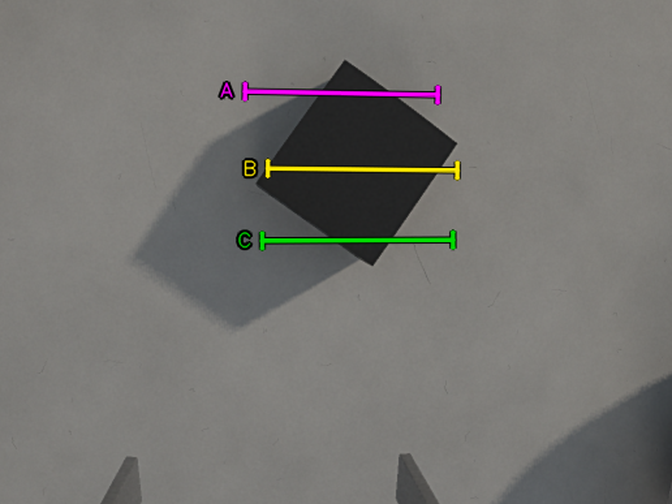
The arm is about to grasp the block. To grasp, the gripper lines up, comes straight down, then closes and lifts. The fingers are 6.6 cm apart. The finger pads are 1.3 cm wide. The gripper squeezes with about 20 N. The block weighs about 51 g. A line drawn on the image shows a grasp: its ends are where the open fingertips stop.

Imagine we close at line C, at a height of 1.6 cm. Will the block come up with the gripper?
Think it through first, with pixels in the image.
Open fingertips: [262, 240] and [452, 239]
Way in: clear.
The fingers overlap it by 0.8 cm from their tips.
They only catch its edge, so the first finger pushes it aside.
Answer: No
